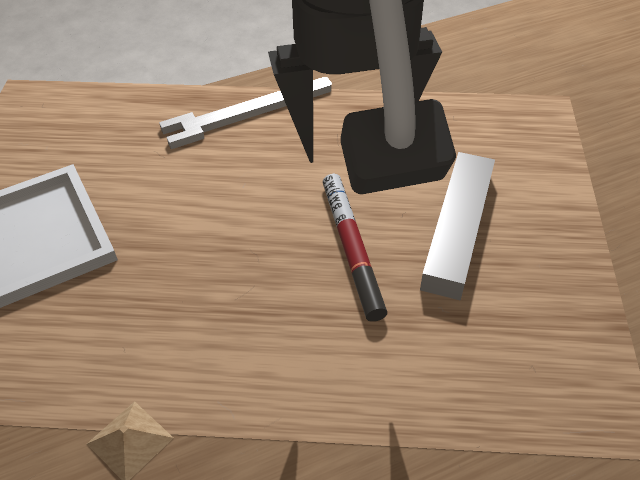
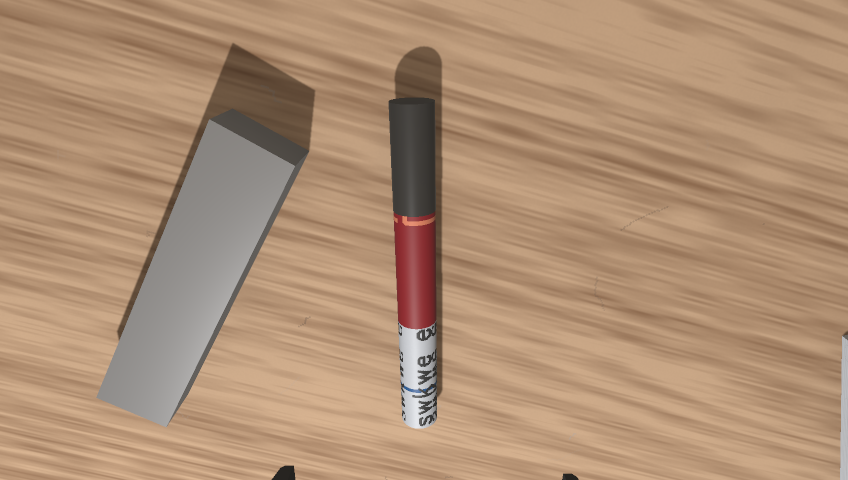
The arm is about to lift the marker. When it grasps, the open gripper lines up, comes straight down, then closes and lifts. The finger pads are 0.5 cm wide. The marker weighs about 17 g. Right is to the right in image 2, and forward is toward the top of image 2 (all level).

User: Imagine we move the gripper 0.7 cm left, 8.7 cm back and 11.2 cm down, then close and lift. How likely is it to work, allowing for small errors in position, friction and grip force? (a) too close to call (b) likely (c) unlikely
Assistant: a

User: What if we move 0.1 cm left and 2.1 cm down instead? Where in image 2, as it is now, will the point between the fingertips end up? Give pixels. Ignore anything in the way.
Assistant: (425, 402)

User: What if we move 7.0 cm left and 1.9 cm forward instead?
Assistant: (44, 391)
